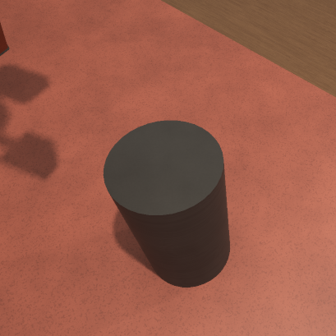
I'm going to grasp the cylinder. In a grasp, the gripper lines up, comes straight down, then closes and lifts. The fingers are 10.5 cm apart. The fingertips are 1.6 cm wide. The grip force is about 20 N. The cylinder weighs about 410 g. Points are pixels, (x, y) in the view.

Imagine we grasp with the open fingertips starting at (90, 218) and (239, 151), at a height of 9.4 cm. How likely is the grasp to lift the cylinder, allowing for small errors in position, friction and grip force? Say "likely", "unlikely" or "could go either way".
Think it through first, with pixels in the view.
Way in: clear.
The fingers overlap it by 2.6 cm from their tips.
Width at the pads: 6.9 cm
Once gripped, the pads press on it head-on.
Weight: about 410 g
Center of mass: (179, 214), 0.5 cm horizontally from the middle of where it's gripped
The pads can hold that.
Answer: likely
